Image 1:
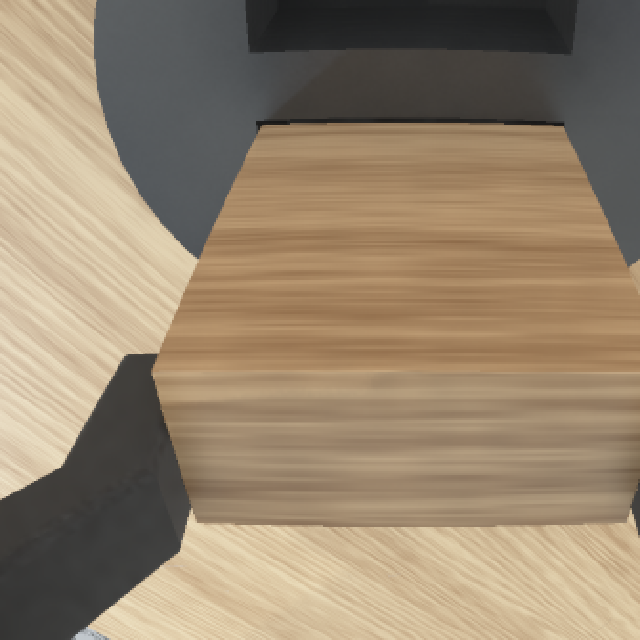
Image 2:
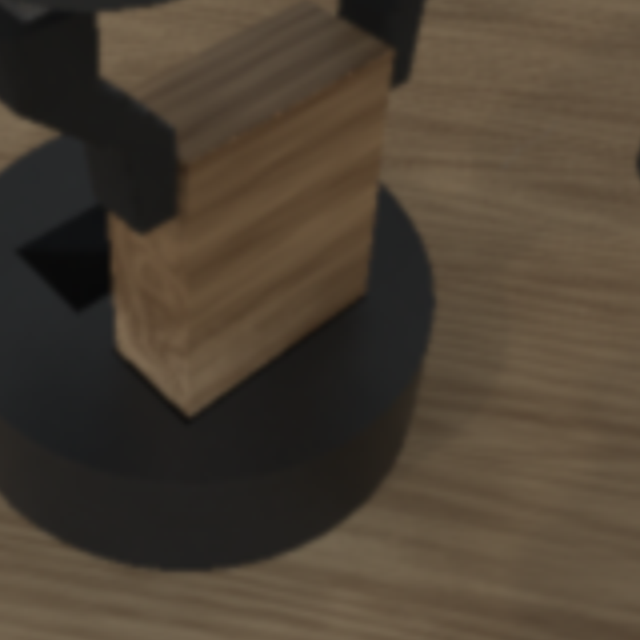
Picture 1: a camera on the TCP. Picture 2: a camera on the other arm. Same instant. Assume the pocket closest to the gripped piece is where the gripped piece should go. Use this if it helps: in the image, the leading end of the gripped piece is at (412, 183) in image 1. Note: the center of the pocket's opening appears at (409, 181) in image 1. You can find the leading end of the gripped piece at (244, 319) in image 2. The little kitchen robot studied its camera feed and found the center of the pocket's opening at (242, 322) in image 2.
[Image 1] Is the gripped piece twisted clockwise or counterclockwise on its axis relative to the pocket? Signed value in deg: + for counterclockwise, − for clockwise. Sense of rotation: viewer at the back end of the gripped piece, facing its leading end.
0
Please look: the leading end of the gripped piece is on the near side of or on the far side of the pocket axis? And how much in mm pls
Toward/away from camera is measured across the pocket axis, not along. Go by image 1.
0.1 mm to the far side
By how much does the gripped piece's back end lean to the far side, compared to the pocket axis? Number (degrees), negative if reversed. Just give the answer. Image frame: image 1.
-2
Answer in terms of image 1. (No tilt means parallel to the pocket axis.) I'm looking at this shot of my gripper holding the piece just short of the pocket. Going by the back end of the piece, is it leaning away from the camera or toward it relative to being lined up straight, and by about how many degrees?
Toward the camera, 2°
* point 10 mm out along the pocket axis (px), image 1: (409, 209)
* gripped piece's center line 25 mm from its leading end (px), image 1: (411, 256)
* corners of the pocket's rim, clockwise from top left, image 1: (255, 120), (564, 122), (550, 242), (269, 241)
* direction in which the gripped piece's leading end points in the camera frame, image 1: [-0.02, -0.65, 0.76]
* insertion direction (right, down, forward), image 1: [-0.02, -0.68, 0.73]
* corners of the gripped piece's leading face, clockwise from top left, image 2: (117, 348), (291, 237), (365, 292), (189, 416)
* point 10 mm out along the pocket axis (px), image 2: (244, 291)
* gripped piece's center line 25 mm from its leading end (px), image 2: (247, 235)
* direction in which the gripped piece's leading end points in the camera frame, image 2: [0.00, 0.80, 0.59]
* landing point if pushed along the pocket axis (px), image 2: (244, 321)
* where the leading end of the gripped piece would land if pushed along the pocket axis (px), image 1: (412, 182)
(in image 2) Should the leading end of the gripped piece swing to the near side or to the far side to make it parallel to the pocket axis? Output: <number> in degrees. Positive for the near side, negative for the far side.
-2
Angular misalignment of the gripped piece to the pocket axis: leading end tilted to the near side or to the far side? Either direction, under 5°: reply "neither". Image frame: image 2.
neither
